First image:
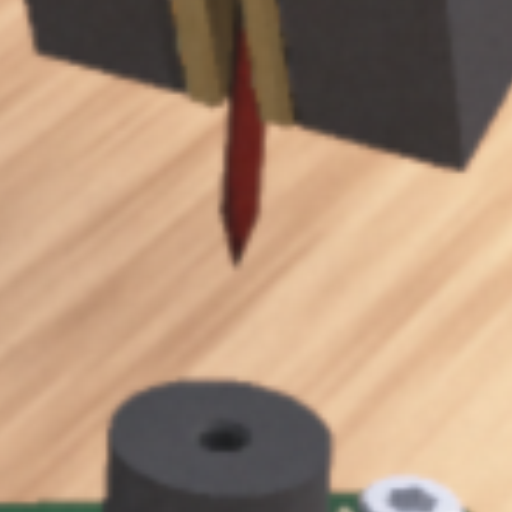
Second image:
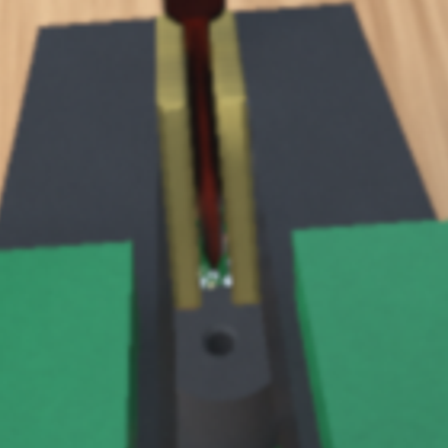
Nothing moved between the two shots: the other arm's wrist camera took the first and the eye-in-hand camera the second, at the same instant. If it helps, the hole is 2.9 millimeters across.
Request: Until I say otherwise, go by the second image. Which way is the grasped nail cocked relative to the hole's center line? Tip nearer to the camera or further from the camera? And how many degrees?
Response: 0 degrees
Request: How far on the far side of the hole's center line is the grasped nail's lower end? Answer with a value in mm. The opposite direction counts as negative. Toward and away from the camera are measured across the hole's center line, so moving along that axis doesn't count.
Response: 0
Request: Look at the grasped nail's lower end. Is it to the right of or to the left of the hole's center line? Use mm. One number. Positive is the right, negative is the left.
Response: 0
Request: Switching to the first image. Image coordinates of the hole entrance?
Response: [220, 435]
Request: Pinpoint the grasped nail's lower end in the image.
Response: [235, 266]
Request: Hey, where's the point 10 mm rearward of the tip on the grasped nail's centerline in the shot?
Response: [247, 115]
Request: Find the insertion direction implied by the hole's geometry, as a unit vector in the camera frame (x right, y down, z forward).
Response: [-0.04, 0.91, 0.42]
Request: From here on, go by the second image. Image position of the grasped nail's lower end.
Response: [214, 271]
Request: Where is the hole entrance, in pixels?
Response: [220, 341]
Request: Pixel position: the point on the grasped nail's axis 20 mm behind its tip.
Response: [204, 132]
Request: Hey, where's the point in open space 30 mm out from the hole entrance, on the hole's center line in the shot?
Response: [205, 143]
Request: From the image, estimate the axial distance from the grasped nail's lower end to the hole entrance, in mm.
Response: 12
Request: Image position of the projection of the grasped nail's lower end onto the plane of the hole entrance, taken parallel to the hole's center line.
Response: [220, 341]
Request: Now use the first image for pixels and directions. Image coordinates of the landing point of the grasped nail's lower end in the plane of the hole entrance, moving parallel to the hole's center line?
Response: [222, 435]
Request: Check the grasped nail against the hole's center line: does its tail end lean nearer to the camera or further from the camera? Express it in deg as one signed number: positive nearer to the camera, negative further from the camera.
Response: 0
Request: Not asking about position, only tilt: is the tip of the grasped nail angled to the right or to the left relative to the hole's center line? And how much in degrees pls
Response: 0 degrees
